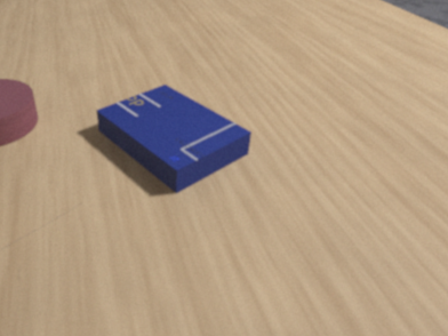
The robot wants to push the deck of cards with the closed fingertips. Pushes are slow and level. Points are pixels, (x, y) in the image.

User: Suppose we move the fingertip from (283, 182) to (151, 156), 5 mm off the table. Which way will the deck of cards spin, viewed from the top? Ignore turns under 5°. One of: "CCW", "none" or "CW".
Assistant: CW
